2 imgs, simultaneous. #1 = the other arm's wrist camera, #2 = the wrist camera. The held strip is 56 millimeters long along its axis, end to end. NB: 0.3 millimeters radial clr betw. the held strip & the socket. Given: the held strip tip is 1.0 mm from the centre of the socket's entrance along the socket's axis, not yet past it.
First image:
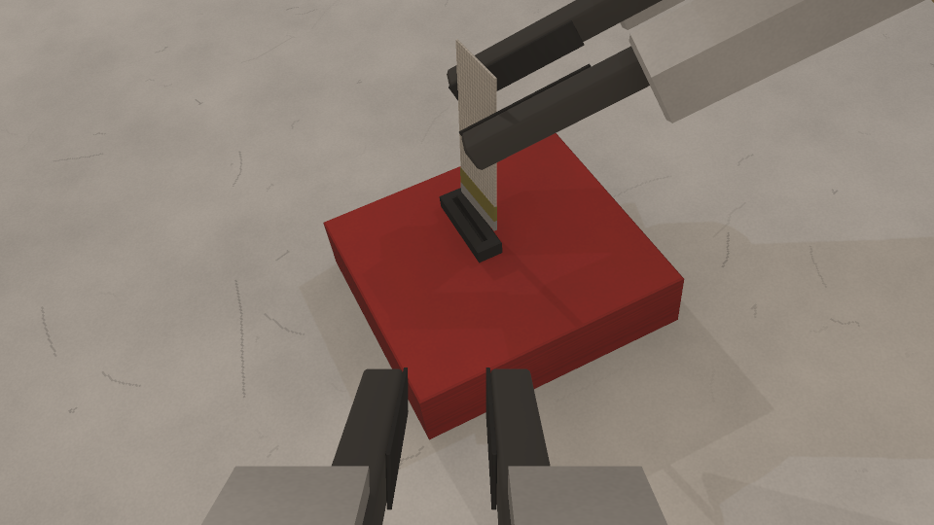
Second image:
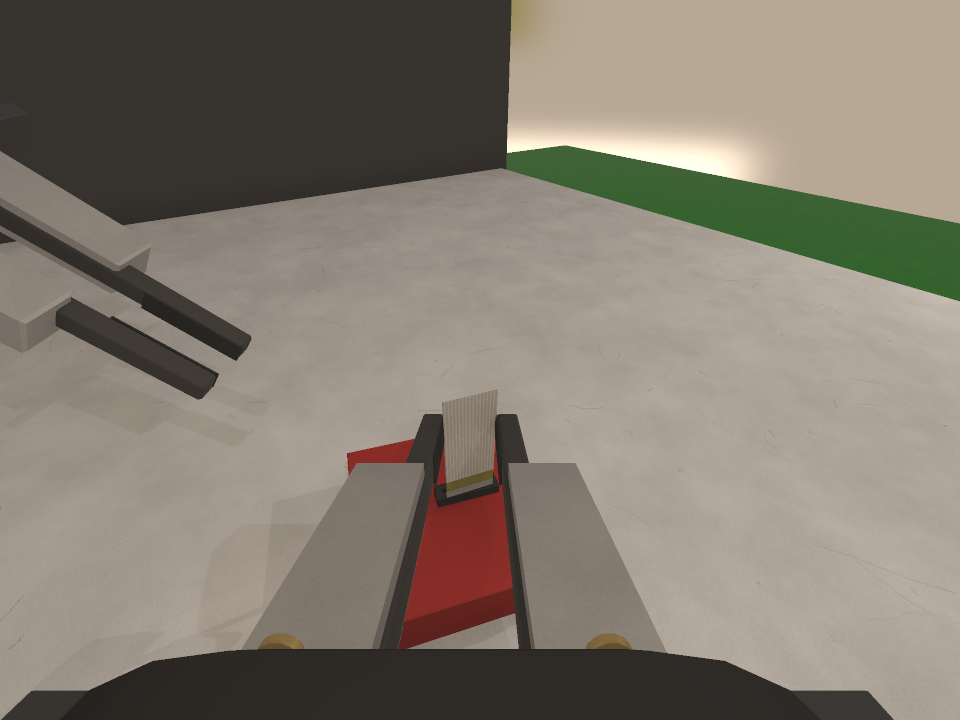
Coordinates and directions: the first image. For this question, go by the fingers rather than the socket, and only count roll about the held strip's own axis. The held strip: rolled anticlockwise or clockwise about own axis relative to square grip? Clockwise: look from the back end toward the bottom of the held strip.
anticlockwise
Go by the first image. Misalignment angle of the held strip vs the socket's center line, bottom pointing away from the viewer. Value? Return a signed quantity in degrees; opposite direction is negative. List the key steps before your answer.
If it were straight, the held strip would be seen about 44° from end-on
It's seen about 45° from end-on
Its back end leans 45 - 44 = 1° away from the viewer, so its bottom points toward the viewer
Answer: -1
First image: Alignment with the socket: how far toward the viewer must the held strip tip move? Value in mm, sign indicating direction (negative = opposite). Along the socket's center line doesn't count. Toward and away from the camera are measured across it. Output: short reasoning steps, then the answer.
The first image: bottom at (478, 210), socket at (469, 218)
The second image: bottom at (469, 489), socket at (466, 485)
Let g be the gap along the axis, d the offset away from the first image's camera, and s the offset to the right in the first image
s ≈ 3.1 mm
In the first image it looks 2.1 mm out along the axis: 0.68 g + 0.73 d - 0.01 s = 2.1
In the second image it looks 1.5 mm across the axis (right is positive): 0.99 d - 0.12 s = 1.5
Solving: g = 1.1 mm, d = 1.9 mm
Answer: 1.9
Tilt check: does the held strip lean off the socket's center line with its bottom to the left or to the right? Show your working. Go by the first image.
Bottom at (478, 210)
50 mm back along its center line: (476, 76)
If it were straight, that would be at (462, 80)
The difference has a component of 13.8 px to the right
At about 3.79 px/mm, that's 13.8 / 3.79 = 3.6 mm
Its back end leans asin(3.6 / 50) = 4° that way, so its bottom points to the left
Answer: left
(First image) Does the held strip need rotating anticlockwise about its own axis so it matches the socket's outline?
no
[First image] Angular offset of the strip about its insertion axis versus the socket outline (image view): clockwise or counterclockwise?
counterclockwise
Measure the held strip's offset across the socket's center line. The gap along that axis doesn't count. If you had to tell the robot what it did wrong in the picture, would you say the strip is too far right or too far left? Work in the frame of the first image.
I'd say it's too far right.
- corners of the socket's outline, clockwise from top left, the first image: (452, 198), (457, 196), (487, 239), (482, 241)
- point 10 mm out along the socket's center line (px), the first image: (466, 195)
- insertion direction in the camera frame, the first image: [0.09, 0.64, 0.76]
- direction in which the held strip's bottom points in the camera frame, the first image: [0.02, 0.67, 0.75]
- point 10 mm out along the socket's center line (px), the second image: (465, 469)
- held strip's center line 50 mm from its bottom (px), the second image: (470, 406)
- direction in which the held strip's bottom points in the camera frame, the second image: [-0.02, 0.77, 0.63]
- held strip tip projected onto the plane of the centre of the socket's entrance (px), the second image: (469, 491)
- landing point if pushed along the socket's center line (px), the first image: (478, 212)
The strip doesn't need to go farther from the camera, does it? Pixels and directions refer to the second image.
Yes, it does.
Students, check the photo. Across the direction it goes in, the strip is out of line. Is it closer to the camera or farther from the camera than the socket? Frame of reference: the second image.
Closer
